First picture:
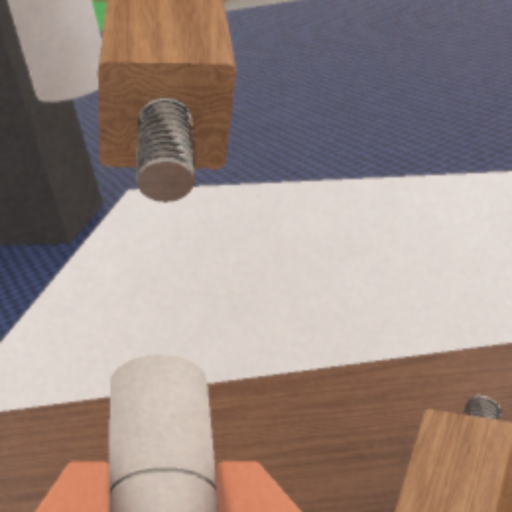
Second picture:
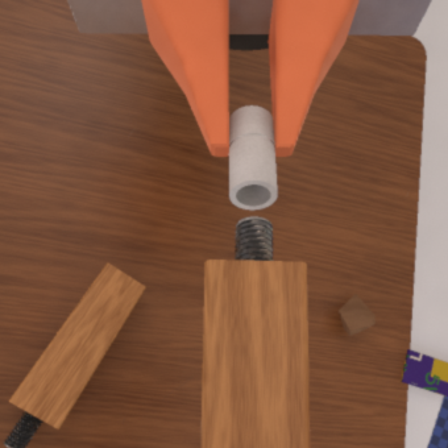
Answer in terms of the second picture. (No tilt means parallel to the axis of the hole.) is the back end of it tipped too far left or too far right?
left
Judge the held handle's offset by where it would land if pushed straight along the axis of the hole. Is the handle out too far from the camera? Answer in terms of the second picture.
No
